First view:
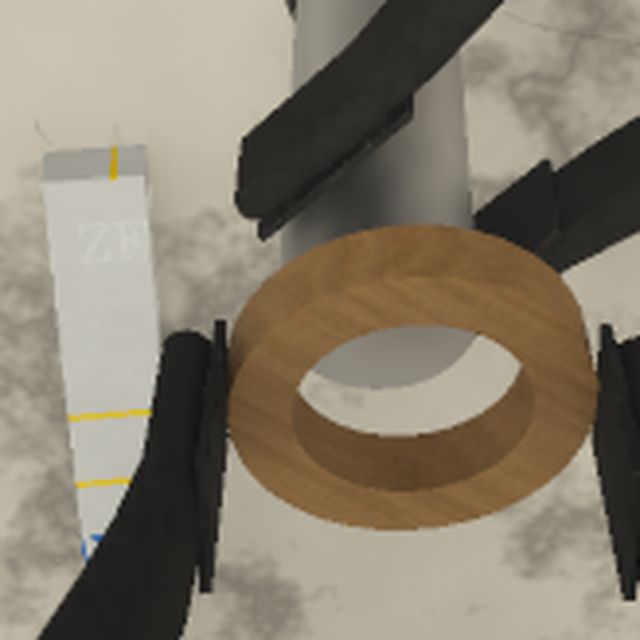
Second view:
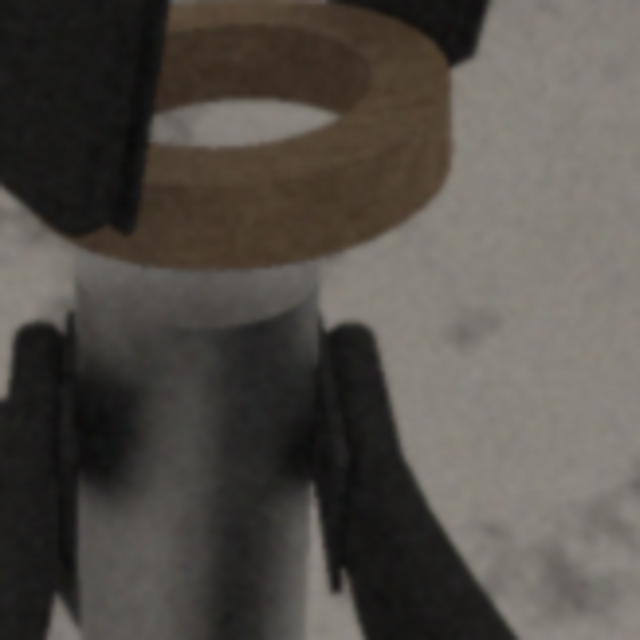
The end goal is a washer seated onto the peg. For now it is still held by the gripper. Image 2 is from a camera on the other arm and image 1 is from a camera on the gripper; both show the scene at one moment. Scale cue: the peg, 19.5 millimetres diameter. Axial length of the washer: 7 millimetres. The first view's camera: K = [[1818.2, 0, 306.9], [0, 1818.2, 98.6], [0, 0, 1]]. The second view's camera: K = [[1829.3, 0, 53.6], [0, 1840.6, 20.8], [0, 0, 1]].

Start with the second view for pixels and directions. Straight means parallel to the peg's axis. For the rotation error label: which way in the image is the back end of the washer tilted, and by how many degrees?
Left, 5°

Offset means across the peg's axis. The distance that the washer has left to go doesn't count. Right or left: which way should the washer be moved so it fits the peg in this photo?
left

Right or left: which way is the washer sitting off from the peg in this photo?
right

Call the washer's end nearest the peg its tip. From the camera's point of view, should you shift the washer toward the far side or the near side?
The far side

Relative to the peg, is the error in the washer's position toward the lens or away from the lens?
Toward the lens
